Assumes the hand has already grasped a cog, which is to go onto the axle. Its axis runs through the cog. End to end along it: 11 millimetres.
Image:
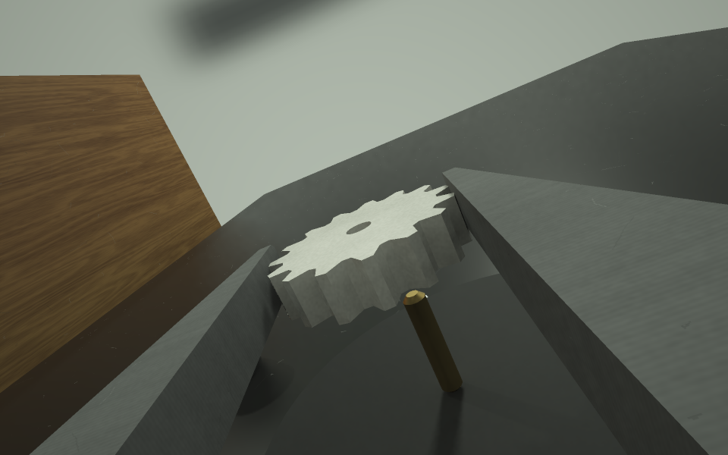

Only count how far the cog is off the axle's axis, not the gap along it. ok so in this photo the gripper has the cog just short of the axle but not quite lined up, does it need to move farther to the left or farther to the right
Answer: farther to the right
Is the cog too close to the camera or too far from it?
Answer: Too close
